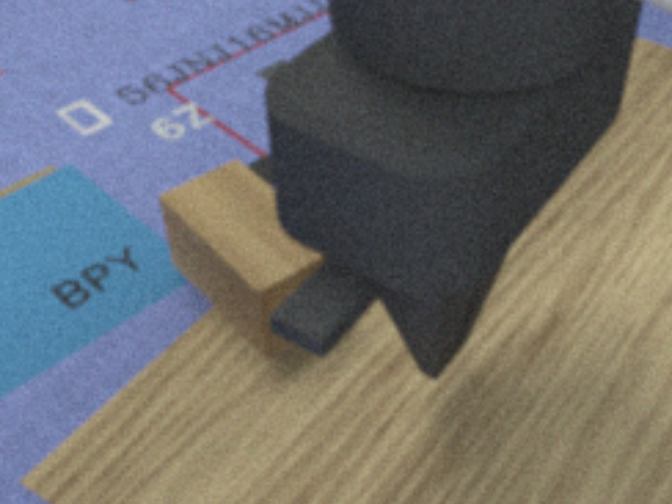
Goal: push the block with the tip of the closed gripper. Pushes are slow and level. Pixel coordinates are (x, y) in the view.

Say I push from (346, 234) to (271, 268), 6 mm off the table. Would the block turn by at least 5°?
No
